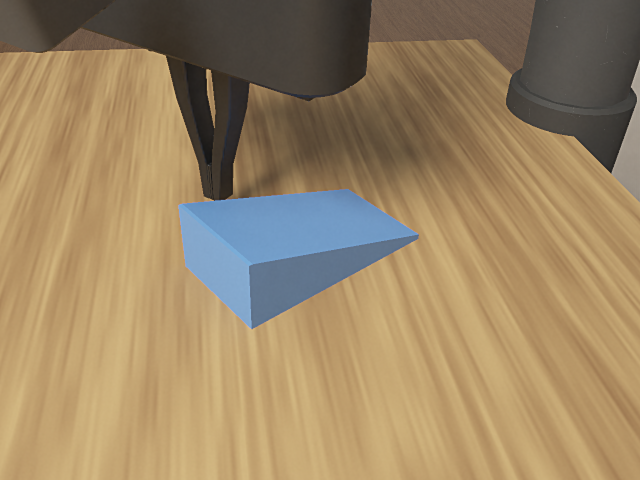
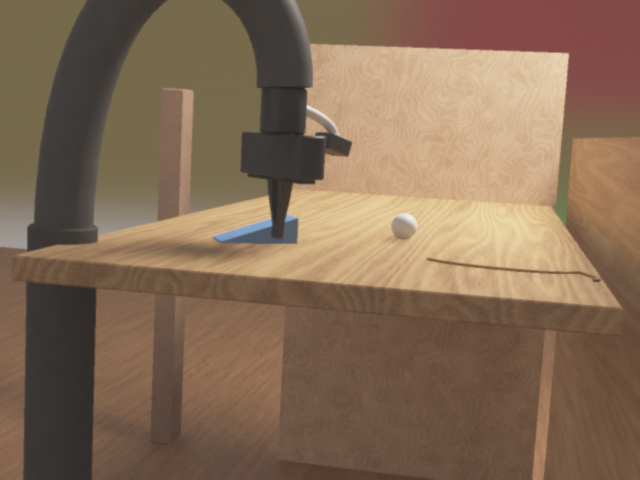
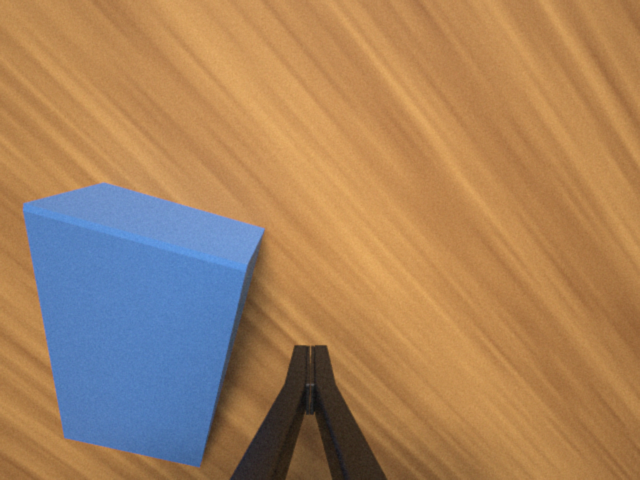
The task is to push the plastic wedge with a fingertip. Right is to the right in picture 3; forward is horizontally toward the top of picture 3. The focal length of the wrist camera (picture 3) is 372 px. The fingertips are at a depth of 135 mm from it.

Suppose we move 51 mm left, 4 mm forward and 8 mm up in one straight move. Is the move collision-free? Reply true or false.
false
